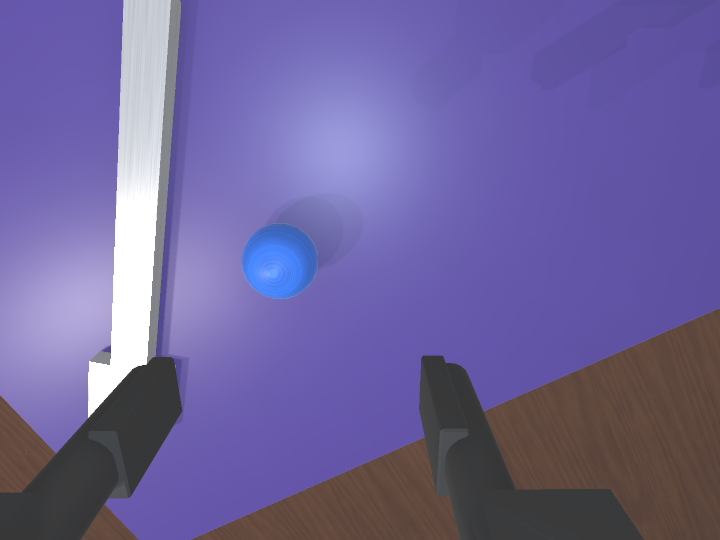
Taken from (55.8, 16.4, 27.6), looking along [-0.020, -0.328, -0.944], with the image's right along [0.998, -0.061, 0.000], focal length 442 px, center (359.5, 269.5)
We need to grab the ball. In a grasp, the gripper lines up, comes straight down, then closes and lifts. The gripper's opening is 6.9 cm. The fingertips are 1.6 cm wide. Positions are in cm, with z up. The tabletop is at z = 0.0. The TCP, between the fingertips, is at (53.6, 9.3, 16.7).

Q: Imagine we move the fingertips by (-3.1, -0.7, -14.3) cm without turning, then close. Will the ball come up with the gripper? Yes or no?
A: Yes

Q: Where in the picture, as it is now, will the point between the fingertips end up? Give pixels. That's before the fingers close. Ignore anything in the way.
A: (280, 260)

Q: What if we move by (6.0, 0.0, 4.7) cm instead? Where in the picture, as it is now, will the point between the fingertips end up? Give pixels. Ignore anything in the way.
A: (590, 512)

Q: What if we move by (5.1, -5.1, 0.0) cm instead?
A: (472, 512)

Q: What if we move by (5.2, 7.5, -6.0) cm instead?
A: (443, 99)

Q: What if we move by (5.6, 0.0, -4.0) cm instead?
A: (463, 313)

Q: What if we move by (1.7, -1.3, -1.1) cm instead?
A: (359, 396)

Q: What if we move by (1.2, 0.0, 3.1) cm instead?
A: (335, 460)

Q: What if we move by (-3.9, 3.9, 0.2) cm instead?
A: (130, 265)

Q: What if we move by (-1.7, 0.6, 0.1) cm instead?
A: (236, 370)
